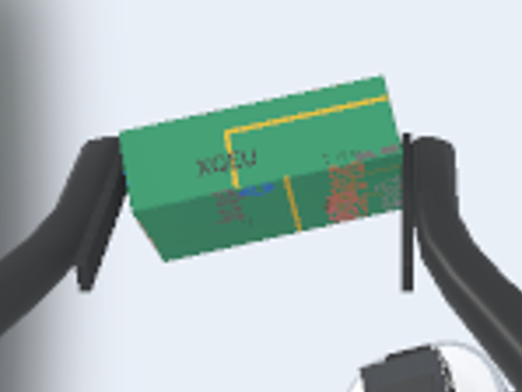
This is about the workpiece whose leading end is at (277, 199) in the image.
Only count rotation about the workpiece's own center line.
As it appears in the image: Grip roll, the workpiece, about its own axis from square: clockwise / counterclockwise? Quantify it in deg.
counterclockwise, 13°
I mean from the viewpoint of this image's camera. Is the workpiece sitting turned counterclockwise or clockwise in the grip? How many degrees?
counterclockwise, 13°
